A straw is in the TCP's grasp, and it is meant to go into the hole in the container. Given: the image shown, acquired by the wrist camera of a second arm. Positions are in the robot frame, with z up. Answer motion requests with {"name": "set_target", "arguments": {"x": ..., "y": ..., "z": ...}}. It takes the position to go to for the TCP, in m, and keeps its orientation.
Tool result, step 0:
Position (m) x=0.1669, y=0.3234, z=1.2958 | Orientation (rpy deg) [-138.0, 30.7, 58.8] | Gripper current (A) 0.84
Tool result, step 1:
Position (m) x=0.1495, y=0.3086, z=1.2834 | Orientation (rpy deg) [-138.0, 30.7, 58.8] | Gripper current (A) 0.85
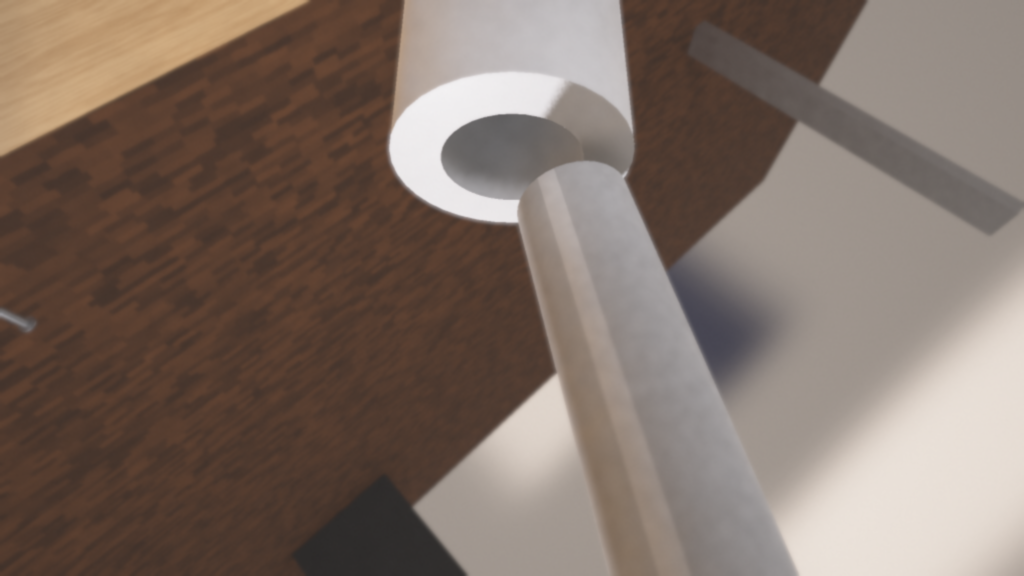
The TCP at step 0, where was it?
x=0.1669, y=0.3234, z=1.2958

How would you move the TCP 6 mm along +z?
{"name": "set_target", "arguments": {"x": 0.1495, "y": 0.3086, "z": 1.2894}}

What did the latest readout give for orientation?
[-138.0, 30.7, 58.8]
